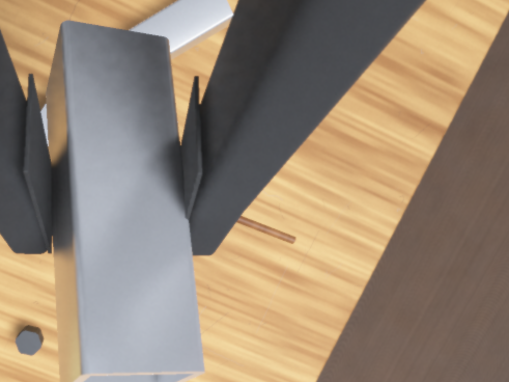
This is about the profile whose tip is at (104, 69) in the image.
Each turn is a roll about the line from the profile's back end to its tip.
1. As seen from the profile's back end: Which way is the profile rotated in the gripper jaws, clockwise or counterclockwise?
clockwise

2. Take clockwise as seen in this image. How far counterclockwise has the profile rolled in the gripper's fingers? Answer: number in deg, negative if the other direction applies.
-16

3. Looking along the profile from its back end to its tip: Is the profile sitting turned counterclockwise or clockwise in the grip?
clockwise

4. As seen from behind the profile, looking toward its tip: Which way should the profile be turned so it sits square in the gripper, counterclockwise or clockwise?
counterclockwise
